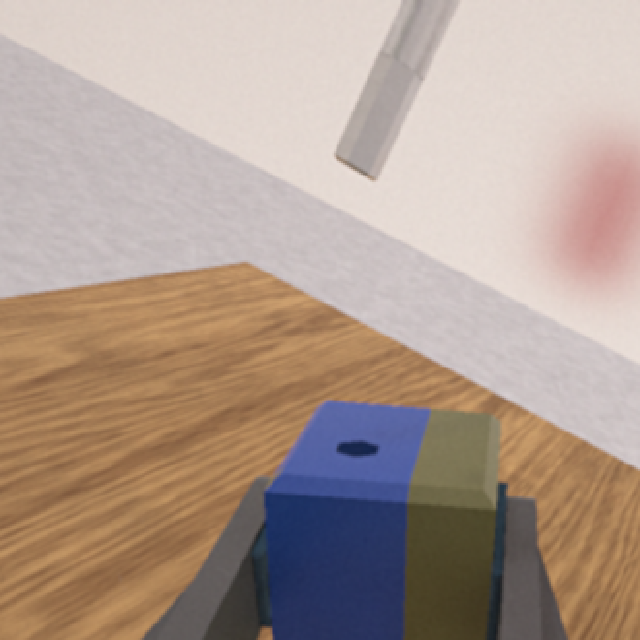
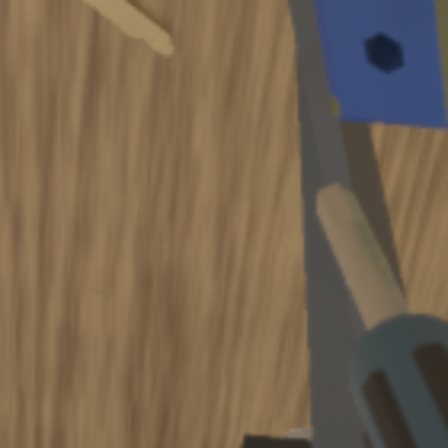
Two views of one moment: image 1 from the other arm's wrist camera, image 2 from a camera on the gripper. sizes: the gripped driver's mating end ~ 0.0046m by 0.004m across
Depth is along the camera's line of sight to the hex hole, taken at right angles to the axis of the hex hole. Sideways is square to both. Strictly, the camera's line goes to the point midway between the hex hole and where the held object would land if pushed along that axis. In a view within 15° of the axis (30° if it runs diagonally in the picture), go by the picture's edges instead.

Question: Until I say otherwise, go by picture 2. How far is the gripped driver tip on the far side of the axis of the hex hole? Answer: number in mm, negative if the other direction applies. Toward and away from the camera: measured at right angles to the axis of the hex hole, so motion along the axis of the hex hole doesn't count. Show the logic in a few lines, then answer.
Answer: Picture 2: tip at (334, 201), hex hole at (384, 53)
Picture 1: tip at (354, 170), hex hole at (357, 448)
Let g be the gap along the axis, d the offset away from picture 2's camera, and s the offset to the right in picture 2
s ≈ 0.8 mm
In picture 2 it looks 16.8 mm out along the axis: 0.53 g + 0.85 d = 16.8
In picture 1 it looks 26.6 mm out along the axis: 0.93 g - 0.29 d - 0.21 s = 26.6
Solving: g = 29.3 mm, d = 1.5 mm
So: 1.5

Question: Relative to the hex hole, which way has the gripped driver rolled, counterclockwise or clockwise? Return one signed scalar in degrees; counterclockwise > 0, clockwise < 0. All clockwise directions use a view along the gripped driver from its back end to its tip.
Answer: -15

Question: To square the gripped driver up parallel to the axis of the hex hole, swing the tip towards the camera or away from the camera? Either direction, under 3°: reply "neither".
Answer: Towards

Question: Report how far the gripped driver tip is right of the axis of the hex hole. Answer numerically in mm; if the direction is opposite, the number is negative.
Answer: 0.8

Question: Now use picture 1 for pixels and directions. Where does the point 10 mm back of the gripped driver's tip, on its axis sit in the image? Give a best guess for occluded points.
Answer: (401, 66)

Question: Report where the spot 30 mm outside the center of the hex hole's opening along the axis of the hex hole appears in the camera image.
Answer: (356, 158)

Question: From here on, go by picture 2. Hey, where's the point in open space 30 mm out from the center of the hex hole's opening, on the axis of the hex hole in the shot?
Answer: (329, 192)

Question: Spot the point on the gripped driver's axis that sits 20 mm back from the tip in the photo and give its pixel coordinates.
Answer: (371, 282)

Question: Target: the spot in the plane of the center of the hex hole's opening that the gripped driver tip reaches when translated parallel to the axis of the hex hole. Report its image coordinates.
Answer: (386, 66)

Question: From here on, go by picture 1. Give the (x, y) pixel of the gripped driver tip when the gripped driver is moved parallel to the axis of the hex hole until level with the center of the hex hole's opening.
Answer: (355, 454)

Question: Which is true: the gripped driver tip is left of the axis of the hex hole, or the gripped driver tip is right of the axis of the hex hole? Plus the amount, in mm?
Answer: 0.2 mm left
